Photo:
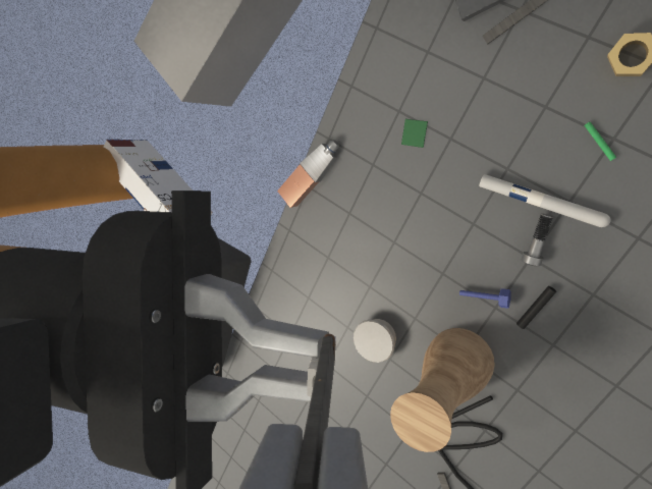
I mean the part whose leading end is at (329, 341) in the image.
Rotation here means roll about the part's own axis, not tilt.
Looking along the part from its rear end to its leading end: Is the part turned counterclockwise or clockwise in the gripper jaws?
Counterclockwise

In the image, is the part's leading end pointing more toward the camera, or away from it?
Away
